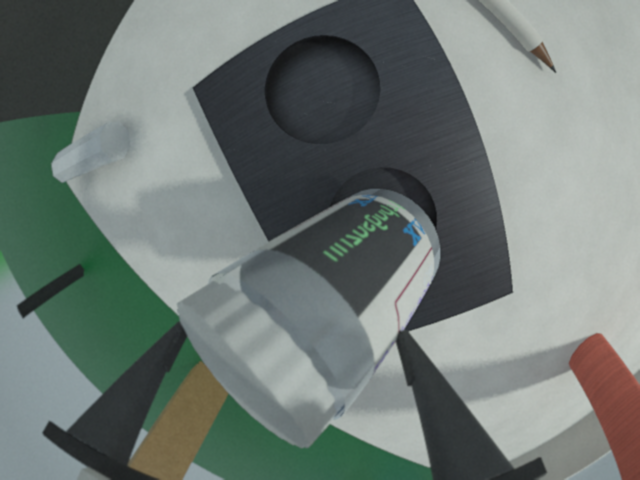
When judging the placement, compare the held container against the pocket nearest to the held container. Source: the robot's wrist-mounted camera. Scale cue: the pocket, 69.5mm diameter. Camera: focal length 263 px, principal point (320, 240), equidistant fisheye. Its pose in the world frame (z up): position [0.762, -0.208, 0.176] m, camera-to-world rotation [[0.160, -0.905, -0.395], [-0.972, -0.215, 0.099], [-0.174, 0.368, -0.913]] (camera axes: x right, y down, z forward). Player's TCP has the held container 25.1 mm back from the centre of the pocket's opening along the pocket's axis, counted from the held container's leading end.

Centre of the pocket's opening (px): (383, 223)
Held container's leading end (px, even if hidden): (384, 244)
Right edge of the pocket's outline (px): (437, 215)
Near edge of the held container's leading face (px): (376, 191)
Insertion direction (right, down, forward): [0.17, -0.37, 0.91]
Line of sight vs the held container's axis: 37°
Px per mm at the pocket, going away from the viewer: 1.5
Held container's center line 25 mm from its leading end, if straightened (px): (387, 265)
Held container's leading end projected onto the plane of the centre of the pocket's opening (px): (382, 229)
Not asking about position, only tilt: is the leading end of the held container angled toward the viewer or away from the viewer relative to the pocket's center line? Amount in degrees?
1° toward
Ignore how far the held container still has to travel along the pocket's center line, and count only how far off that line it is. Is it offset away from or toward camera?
Away
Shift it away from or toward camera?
Toward
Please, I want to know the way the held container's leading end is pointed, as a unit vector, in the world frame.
[0.20, -0.43, -0.88]
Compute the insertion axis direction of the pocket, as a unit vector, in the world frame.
[0.00, 0.00, -1.00]
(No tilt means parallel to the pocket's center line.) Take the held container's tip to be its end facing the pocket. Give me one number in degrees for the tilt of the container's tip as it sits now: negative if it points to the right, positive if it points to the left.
-28°
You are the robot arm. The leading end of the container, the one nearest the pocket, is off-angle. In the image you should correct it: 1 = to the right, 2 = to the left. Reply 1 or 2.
2
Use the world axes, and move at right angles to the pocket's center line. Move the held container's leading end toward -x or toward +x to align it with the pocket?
+x
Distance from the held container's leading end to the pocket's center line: 3.8 mm
